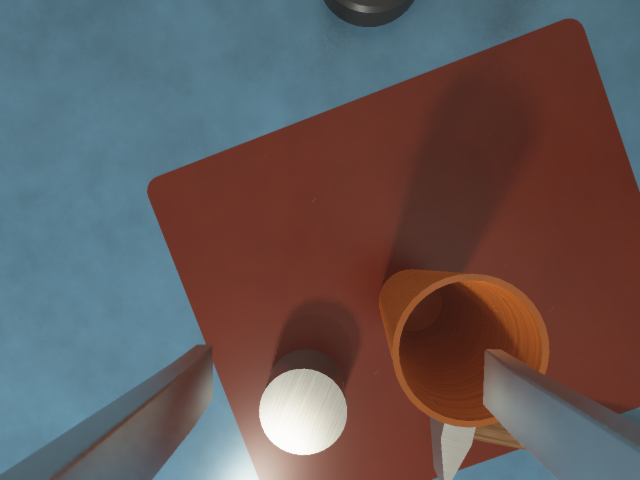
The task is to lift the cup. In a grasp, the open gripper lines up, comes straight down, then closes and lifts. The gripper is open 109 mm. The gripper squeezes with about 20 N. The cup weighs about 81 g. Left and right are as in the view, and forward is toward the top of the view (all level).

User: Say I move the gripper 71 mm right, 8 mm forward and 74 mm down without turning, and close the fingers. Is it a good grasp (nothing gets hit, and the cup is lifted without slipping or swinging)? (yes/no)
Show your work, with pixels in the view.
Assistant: Open fingertips: (364, 307) and (536, 310)
Their height above the table: 74 mm
Way in: clear.
The fingers overlap it by 35 mm from their tips.
Width at the pads: 77 mm
Once gripped, the pads press on it about 5° from head-on.
Weight: about 81 g
Center of mass: (432, 319), 14 mm horizontally from the middle of where it's gripped
The pads can hold that.
Answer: yes
